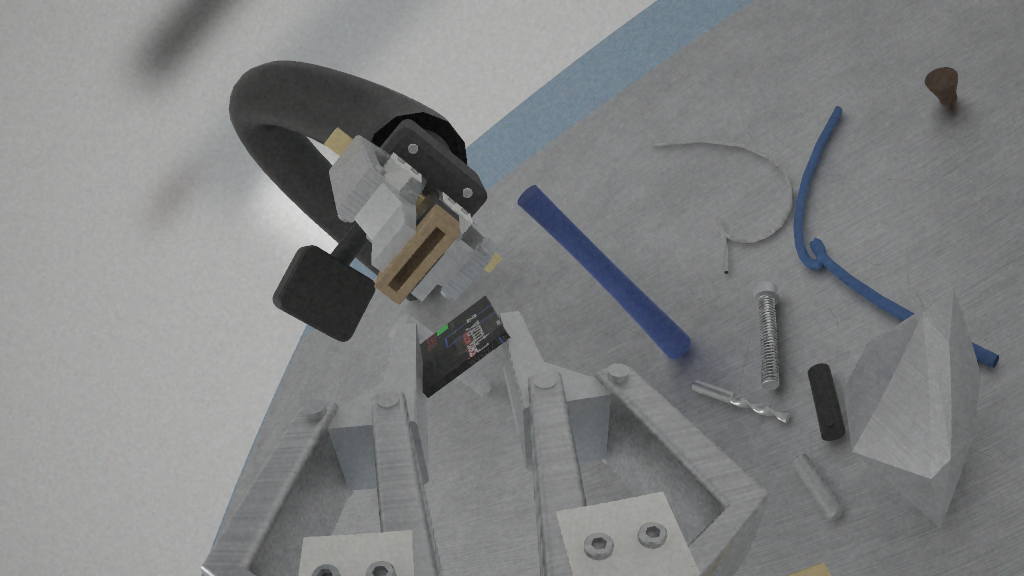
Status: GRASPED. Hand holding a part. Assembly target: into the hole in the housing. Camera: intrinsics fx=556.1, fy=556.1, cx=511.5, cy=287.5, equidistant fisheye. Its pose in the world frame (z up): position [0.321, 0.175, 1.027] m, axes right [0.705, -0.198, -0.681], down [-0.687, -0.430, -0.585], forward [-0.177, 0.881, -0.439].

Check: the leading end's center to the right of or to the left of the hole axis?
Right
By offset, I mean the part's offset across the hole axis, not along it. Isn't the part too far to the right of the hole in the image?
Yes
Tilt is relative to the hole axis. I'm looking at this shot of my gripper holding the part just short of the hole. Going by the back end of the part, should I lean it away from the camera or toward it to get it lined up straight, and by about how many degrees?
Away from the camera, 6.7°
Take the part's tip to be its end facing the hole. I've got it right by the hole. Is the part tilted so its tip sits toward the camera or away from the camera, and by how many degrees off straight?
Tip away from the camera, 6.7°
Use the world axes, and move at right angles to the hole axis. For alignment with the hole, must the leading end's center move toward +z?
Yes
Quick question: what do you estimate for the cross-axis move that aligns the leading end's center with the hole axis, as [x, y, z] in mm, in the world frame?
[-1.3, 1.9, 15.0]
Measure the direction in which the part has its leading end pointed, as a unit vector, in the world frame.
[-0.13, 0.98, -0.15]
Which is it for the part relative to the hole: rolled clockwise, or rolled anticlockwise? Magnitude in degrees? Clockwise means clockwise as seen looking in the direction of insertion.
13.8° clockwise
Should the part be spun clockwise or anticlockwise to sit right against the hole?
anticlockwise
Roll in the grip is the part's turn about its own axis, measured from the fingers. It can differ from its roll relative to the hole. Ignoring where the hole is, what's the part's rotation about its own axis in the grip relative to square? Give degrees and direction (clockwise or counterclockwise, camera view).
30.5° counterclockwise
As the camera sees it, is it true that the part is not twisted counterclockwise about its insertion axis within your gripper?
No
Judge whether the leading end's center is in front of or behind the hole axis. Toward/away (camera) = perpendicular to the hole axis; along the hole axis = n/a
Behind
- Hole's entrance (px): (416, 260)
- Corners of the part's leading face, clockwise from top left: (418, 345), (485, 295), (489, 300), (422, 350)
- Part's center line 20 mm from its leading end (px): (460, 347)
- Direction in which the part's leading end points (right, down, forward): [-0.19, -0.24, 0.95]
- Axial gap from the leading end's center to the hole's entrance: 29 mm
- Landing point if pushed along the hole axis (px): (452, 287)
